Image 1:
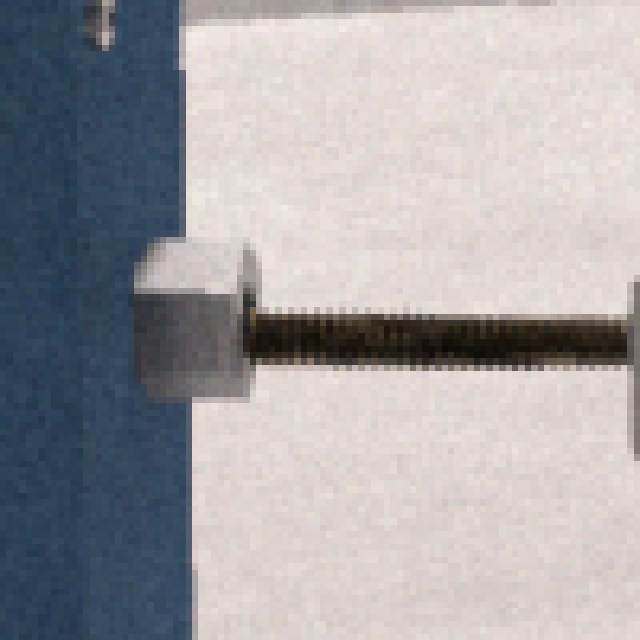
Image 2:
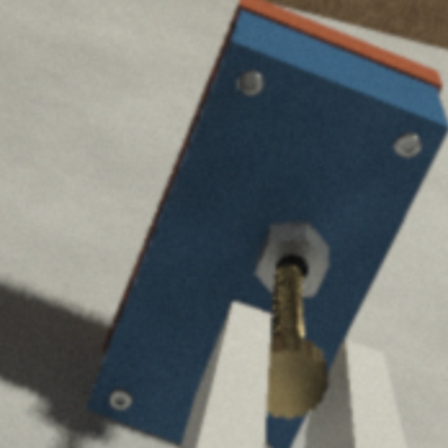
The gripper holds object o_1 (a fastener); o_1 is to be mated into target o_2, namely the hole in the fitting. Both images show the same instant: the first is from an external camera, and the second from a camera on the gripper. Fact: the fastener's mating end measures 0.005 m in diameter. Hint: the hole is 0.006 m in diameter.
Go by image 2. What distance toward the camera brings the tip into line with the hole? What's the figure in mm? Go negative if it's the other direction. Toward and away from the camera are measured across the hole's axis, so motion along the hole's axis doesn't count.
1.4

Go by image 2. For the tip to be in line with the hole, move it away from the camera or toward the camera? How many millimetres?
toward, 1.4 mm

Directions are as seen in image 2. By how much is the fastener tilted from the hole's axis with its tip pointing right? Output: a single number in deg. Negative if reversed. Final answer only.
-1

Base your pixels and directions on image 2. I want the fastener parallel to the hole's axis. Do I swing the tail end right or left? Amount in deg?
left, 1°
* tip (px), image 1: x=251, y=339
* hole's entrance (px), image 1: x=248, y=319
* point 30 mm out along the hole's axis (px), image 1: x=632, y=321
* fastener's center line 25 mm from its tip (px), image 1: x=572, y=342
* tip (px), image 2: x=287, y=276
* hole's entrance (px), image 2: x=291, y=269
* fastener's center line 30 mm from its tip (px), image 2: x=287, y=366
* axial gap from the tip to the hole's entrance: 0.2 mm
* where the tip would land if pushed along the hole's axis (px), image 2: x=288, y=276
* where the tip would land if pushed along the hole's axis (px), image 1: x=248, y=339
